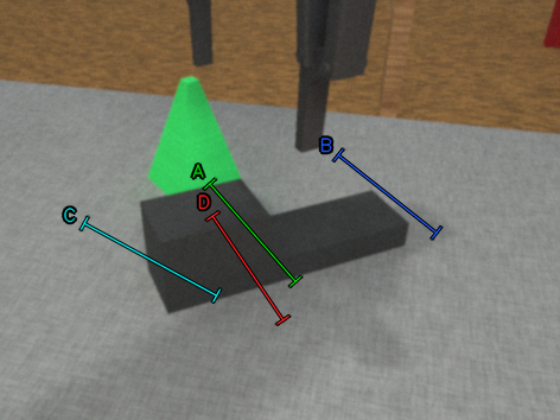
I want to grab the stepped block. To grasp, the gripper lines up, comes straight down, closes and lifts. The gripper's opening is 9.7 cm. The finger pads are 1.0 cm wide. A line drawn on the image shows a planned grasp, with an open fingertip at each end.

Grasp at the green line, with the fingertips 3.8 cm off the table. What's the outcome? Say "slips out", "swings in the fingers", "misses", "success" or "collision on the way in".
success
